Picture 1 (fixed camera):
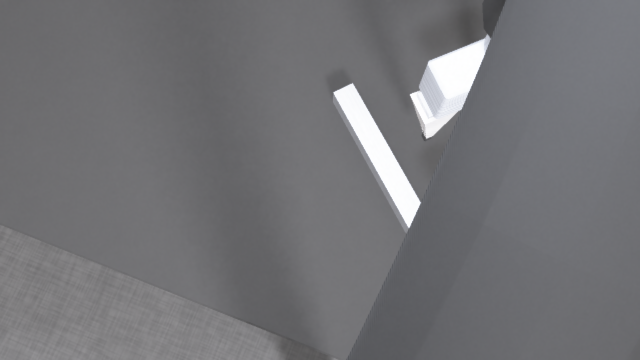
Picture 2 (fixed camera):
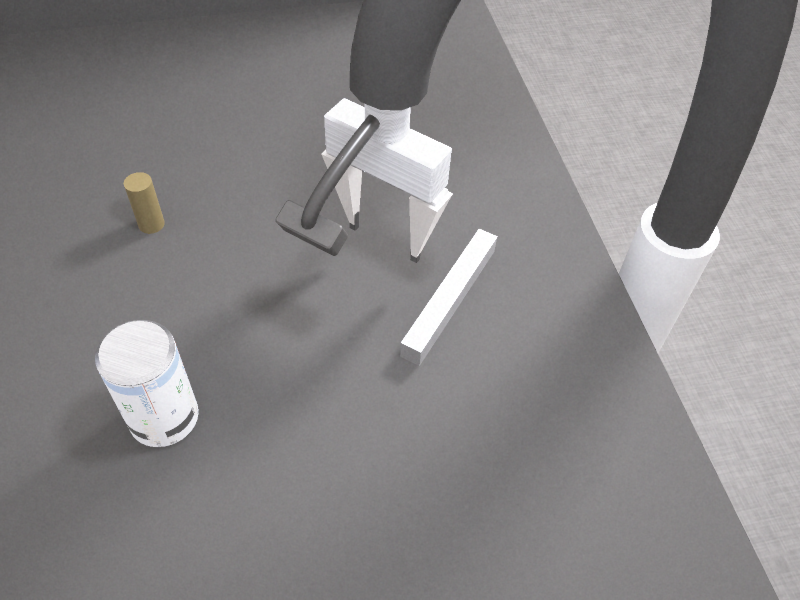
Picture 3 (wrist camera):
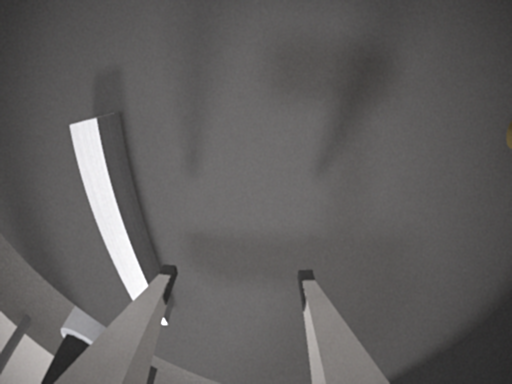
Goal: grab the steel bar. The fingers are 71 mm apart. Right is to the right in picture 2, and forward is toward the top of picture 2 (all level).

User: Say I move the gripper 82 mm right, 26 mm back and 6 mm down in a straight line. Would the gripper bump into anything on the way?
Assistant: No.
